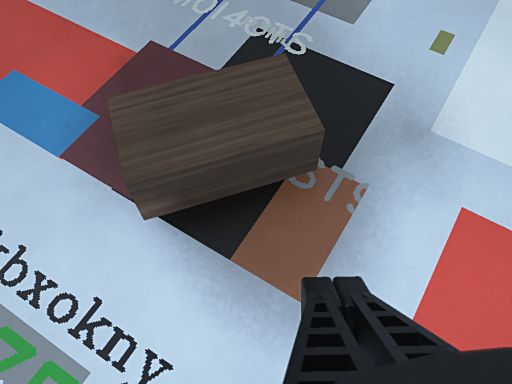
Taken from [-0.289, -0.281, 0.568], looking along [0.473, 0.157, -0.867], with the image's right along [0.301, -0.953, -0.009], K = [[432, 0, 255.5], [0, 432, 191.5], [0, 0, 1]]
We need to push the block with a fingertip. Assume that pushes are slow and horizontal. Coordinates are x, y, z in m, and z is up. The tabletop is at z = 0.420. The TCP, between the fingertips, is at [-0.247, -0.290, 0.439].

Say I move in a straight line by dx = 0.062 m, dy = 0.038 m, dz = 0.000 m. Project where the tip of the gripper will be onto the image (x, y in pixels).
[270, 117]

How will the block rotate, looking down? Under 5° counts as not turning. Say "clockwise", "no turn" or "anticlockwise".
anticlockwise

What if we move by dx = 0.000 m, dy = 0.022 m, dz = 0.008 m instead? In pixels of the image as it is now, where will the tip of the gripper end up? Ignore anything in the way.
[263, 268]
